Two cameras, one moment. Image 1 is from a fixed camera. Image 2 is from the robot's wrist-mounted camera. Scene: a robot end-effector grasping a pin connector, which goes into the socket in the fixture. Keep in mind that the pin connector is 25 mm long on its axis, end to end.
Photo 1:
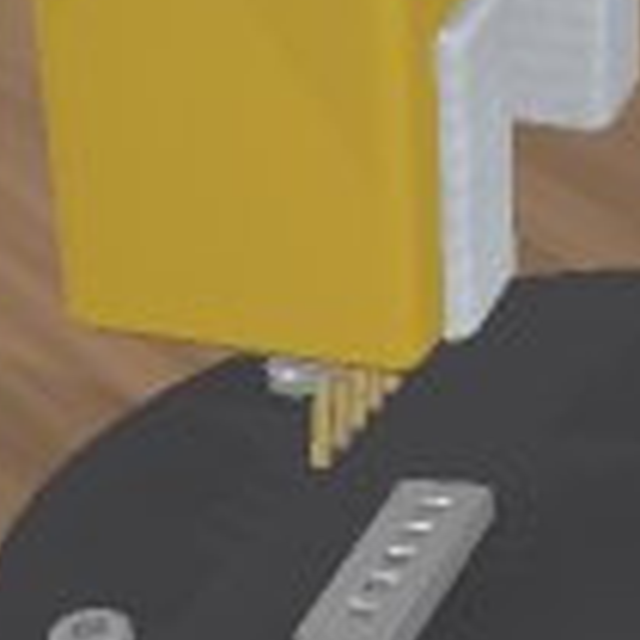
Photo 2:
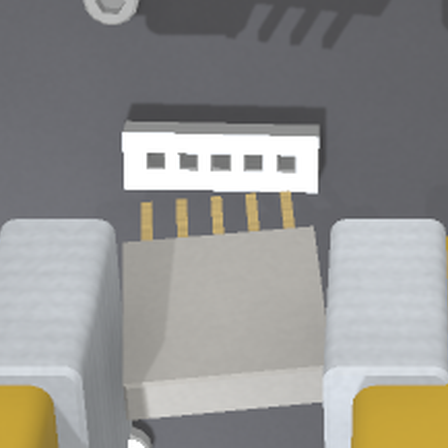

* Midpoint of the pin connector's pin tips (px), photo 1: (356, 424)
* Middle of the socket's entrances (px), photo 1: (396, 557)
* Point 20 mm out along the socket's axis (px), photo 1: (356, 294)
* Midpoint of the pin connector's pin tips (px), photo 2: (216, 200)
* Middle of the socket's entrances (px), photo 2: (220, 162)
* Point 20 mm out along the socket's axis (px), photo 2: (202, 271)
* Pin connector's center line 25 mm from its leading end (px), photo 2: (229, 390)
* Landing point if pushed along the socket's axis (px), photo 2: (225, 149)
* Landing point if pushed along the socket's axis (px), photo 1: (376, 551)

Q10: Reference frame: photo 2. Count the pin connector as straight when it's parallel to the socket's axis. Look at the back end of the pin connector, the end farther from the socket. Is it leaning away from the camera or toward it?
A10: Away

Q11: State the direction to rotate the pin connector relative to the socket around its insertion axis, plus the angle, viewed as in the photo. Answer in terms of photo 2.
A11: clockwise, 2°

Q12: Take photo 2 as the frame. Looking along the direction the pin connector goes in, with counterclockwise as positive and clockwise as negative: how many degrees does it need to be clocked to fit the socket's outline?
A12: -2°

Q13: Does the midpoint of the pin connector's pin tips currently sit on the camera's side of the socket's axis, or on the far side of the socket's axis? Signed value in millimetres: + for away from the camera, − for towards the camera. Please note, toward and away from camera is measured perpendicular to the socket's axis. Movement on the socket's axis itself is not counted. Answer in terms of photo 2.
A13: -1.7

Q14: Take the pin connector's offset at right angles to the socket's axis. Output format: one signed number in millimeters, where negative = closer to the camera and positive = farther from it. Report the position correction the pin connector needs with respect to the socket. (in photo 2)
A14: 1.7

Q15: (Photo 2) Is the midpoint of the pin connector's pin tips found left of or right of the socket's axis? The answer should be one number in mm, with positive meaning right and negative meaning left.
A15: +0.2

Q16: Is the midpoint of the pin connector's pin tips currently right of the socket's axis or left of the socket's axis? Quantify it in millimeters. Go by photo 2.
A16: Right, 0.2 mm

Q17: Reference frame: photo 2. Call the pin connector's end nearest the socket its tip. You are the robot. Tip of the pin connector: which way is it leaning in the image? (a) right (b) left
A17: b

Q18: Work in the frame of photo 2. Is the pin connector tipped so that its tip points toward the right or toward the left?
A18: Its tip points toward the left.
